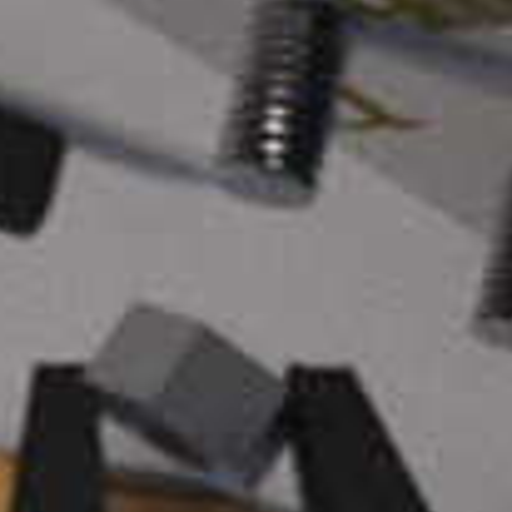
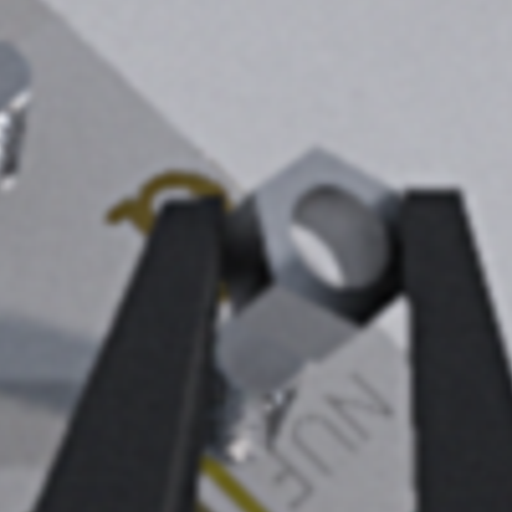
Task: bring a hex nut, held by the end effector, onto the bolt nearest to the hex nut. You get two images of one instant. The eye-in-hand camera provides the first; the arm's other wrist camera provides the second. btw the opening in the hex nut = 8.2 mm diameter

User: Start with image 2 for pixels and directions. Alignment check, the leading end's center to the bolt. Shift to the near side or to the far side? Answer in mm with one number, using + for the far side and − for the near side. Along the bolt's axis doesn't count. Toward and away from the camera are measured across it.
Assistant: 0.1
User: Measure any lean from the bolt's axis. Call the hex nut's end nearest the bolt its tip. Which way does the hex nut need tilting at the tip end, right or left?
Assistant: Right
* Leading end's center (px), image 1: [218, 360]
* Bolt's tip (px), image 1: [262, 191]
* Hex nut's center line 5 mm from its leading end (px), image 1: [180, 419]
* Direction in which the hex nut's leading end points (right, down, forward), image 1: [0.55, -0.81, 0.17]
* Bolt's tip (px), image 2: [263, 348]
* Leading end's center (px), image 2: [293, 273]
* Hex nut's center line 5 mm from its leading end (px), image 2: [327, 245]
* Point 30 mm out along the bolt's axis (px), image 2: [342, 150]
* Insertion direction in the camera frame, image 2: [-0.23, 0.58, 0.78]
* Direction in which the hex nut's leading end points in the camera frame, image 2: [-0.53, 0.50, 0.69]
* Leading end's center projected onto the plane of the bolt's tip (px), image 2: [263, 349]
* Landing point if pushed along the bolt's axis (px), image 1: [262, 190]
